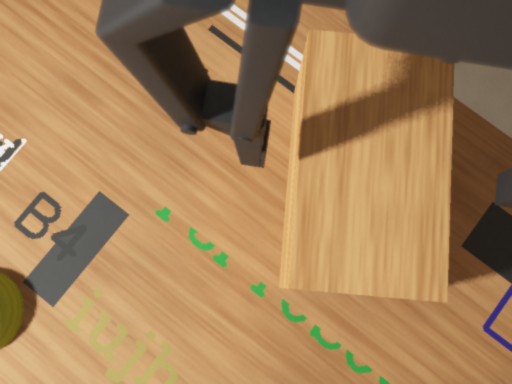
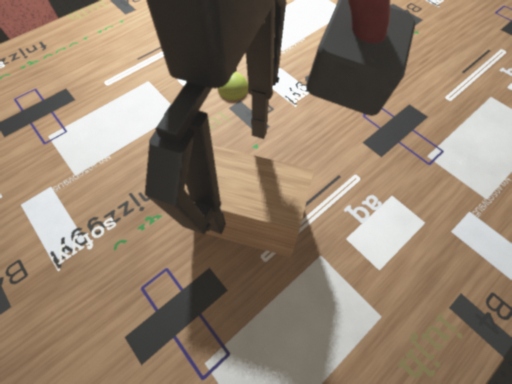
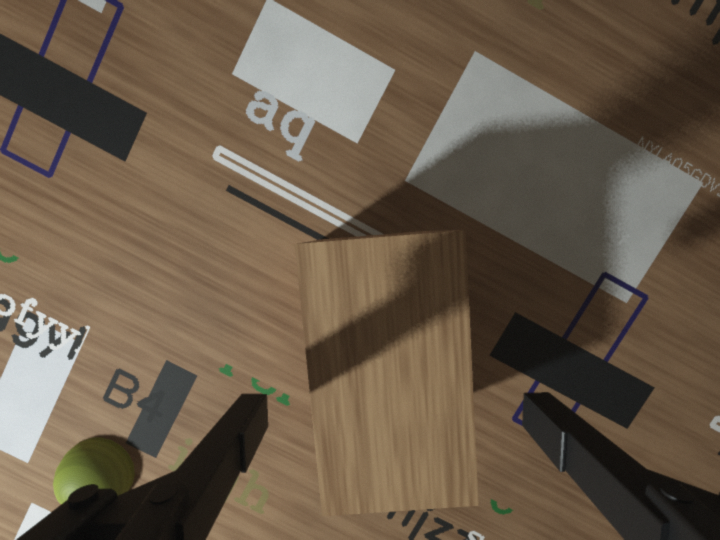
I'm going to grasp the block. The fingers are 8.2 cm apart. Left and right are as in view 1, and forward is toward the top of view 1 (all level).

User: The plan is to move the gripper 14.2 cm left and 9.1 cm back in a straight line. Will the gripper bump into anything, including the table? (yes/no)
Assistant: no
